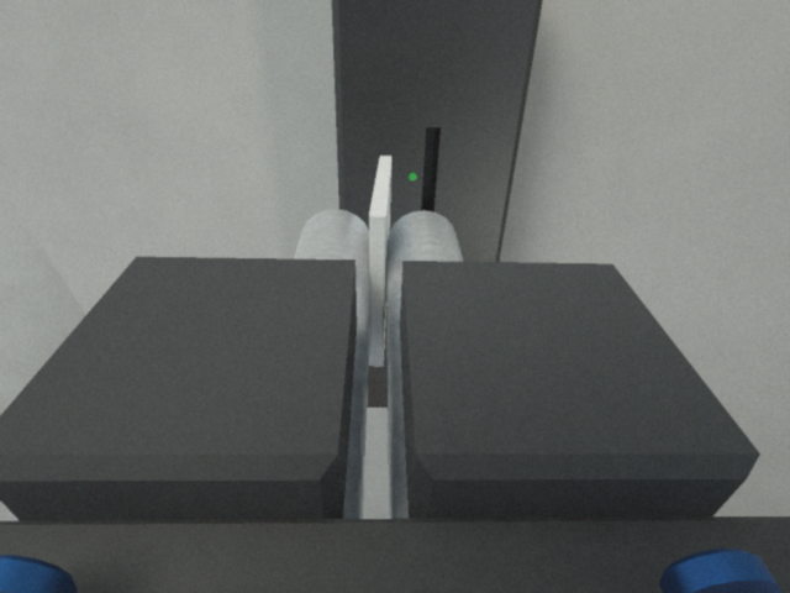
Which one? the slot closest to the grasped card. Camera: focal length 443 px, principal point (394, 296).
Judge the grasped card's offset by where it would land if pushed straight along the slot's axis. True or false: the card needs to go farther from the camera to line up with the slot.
True
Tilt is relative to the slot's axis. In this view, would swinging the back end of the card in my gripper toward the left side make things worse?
Yes
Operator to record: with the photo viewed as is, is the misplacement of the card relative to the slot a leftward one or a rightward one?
Leftward
